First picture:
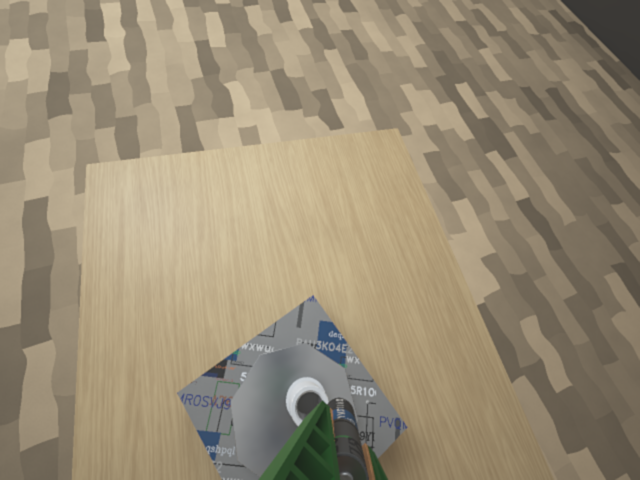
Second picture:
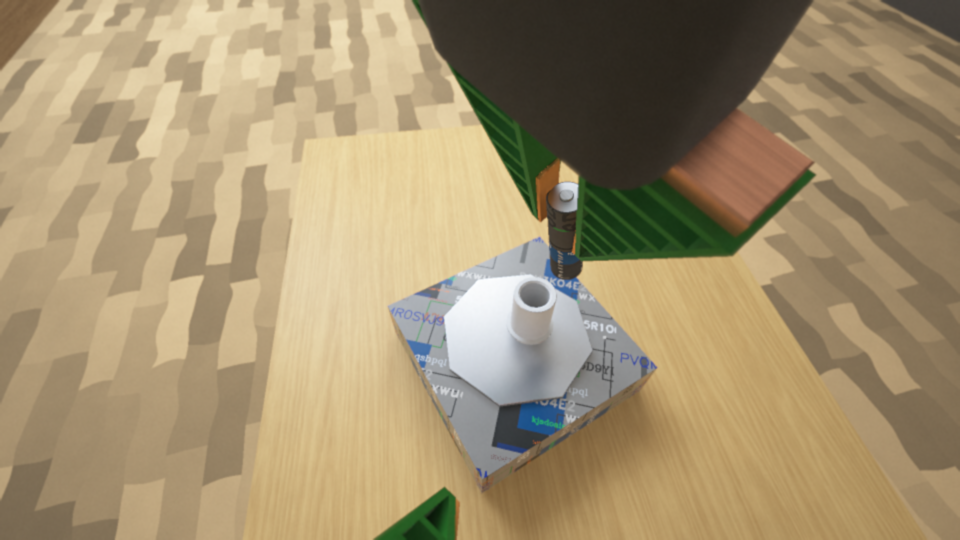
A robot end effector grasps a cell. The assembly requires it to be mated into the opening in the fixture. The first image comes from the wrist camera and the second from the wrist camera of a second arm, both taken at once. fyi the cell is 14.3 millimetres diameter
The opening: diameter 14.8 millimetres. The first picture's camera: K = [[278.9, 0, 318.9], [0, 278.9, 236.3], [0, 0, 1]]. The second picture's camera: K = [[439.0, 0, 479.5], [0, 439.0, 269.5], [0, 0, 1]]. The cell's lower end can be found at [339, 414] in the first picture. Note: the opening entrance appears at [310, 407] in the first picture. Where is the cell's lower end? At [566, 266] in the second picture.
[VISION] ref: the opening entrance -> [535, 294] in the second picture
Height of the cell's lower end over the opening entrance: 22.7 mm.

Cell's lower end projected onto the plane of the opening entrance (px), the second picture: [558, 295]
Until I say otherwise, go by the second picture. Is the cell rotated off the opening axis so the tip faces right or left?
Right
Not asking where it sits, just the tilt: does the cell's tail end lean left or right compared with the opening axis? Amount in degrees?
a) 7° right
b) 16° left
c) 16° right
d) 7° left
d
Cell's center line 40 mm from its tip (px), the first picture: [343, 461]
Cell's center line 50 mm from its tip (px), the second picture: [566, 196]
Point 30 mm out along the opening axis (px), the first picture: [316, 419]
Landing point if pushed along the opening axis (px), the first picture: [331, 405]
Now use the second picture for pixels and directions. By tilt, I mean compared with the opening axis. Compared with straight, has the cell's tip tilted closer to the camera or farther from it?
Farther from the camera.
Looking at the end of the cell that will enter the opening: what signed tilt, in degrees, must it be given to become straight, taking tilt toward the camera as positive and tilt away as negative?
11°
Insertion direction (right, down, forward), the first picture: [-0.12, 0.38, 0.92]
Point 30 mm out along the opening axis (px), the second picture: [542, 254]
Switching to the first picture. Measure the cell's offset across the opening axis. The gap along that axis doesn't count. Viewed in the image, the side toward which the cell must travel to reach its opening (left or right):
Left
